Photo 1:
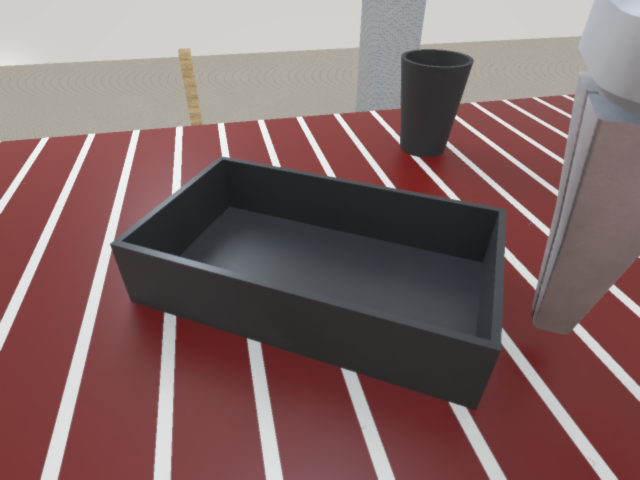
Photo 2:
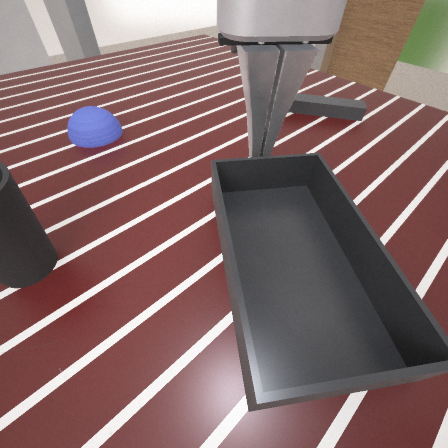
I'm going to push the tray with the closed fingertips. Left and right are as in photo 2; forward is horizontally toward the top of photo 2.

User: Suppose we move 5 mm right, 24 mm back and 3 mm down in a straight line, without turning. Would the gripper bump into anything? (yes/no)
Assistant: yes
